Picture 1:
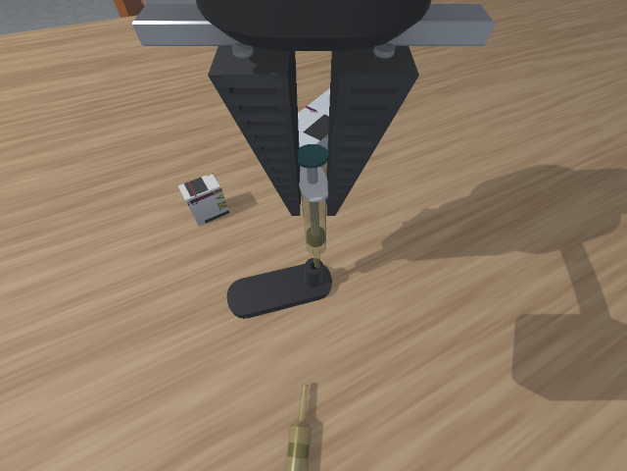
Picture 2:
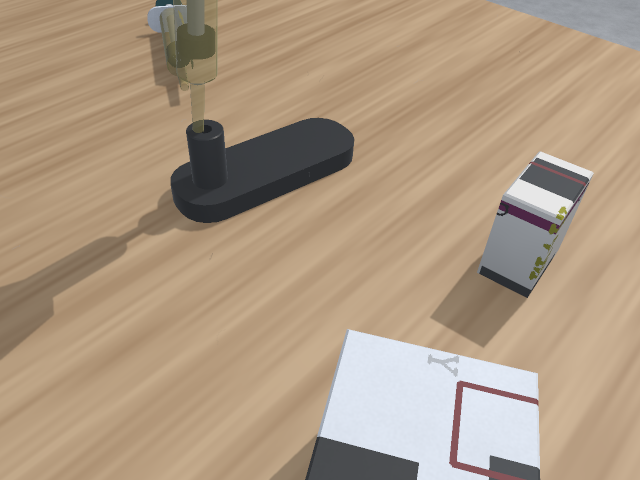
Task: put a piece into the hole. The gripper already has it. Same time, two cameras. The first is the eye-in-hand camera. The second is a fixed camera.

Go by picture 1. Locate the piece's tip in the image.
(317, 265)
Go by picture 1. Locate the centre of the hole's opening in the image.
(314, 265)
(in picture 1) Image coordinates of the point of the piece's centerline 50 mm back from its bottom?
(314, 217)
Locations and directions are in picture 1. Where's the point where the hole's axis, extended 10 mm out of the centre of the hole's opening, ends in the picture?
(314, 258)
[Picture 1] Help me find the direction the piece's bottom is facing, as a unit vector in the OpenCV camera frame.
[0.04, 0.61, 0.79]
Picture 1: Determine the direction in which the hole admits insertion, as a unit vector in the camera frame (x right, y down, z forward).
[-0.03, 0.56, 0.83]
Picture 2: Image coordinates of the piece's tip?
(198, 129)
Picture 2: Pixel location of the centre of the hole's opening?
(204, 129)
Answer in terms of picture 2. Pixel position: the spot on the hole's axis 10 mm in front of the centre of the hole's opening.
(201, 103)
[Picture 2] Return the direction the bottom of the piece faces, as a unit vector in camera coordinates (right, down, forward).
[-0.12, 0.69, 0.71]
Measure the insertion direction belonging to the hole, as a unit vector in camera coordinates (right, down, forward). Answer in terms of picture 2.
[-0.03, 0.73, 0.69]
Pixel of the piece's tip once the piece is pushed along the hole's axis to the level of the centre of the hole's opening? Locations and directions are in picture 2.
(198, 130)
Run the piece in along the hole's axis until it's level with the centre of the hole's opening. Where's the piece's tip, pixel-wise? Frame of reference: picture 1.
(317, 265)
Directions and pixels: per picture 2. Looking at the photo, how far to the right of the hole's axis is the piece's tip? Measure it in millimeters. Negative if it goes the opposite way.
-2.2
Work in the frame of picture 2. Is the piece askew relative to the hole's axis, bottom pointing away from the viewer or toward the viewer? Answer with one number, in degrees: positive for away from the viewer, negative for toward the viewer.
3
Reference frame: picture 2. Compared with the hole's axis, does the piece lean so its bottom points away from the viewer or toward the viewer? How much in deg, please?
Away, 3°
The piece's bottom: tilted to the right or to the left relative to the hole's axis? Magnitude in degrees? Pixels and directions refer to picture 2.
Left, 5°
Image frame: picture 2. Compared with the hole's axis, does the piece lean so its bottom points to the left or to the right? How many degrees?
Left, 5°
